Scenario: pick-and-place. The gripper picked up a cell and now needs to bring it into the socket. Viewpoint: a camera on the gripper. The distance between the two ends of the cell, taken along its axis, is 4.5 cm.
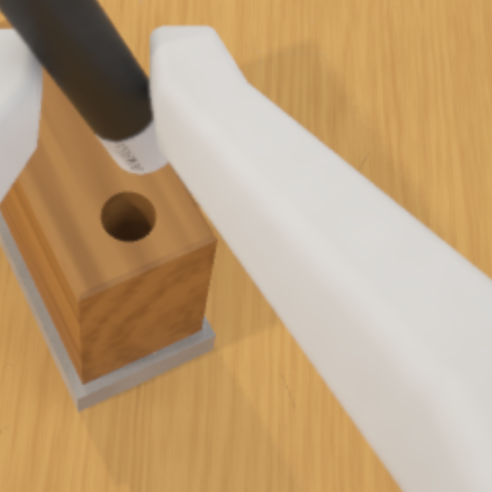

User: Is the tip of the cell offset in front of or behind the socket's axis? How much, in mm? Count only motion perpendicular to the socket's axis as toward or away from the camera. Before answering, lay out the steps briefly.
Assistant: Tip at [147, 142], socket at [128, 216]
Gap along the axis ≈ 66.6 mm
Pushed straight in, it lands at [137, 317]
Its miss has a component of 100.6 px toward the viewer
Scale that way ≈ 4.73 px/mm
Offset = 100.6 / 4.73 = 21.3 mm
Final answer: In front, 21.3 mm

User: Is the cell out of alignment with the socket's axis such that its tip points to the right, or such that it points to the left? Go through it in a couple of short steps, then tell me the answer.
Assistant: Tip at [147, 142]
30 mm back along its center line: [64, 26]
If it were straight, that would be at [154, 20]
The difference has a component of 89.5 px to the left
At about 8.08 px/mm, that's 89.5 / 8.08 = 11.1 mm
Its tail end leans asin(11.1 / 30) = 22° that way, so its tip points to the right
Final answer: Right

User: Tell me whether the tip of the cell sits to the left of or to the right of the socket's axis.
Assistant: Right

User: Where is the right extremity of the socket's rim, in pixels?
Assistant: [156, 217]

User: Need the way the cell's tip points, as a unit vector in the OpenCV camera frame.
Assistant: [0.38, 0.53, 0.76]
